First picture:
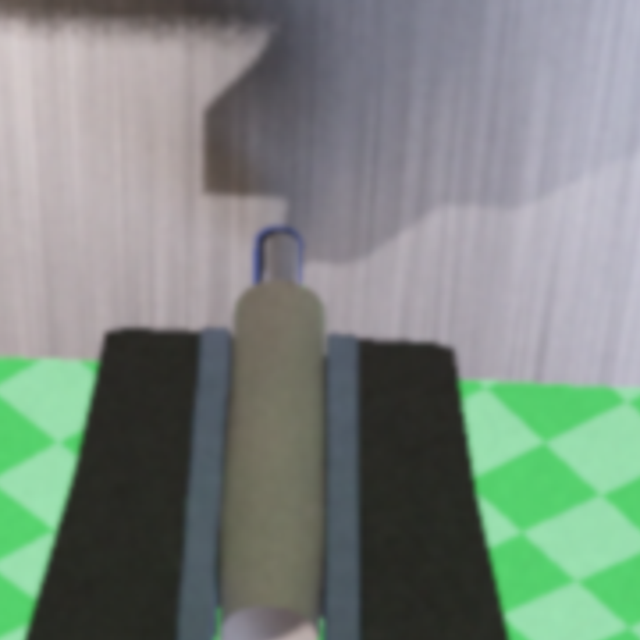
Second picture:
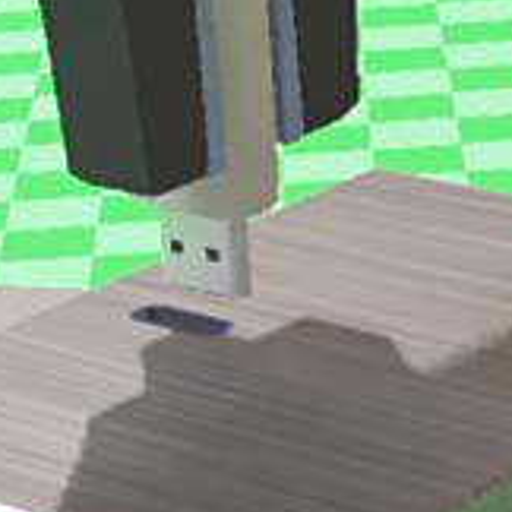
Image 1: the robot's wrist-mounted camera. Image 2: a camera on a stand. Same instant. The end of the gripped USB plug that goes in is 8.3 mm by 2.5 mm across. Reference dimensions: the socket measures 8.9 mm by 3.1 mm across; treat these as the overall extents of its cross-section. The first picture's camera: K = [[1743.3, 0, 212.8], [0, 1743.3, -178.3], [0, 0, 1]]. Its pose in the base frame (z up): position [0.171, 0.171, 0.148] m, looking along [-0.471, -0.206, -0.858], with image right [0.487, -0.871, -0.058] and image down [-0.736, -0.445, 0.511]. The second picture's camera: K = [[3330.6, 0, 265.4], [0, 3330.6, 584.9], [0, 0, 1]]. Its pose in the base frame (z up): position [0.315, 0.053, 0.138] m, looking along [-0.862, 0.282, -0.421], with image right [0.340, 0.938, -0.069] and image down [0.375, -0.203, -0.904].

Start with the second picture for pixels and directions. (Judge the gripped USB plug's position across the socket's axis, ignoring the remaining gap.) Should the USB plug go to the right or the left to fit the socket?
It should go to the left.
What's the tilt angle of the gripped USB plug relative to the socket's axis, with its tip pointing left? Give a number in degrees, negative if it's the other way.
0
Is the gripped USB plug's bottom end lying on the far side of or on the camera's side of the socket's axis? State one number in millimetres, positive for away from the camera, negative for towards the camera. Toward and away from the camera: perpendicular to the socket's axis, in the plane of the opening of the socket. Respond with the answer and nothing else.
-3
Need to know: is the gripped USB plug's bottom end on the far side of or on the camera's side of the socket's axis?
Camera's side
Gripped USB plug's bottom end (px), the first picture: [281, 271]
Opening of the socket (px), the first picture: [277, 271]
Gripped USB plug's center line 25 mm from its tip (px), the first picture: [271, 563]
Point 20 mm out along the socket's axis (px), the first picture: [269, 486]
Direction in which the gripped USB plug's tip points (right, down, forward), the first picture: [0.06, -0.51, 0.86]
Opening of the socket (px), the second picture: [181, 320]
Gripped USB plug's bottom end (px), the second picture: [209, 287]
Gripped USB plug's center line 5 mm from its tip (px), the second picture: [204, 224]
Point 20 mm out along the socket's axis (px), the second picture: [160, 69]
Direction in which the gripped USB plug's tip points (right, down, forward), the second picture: [0.07, 0.90, 0.42]
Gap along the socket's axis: 3 mm
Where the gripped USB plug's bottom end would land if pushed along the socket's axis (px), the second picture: [212, 330]
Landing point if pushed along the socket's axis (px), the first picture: [282, 238]
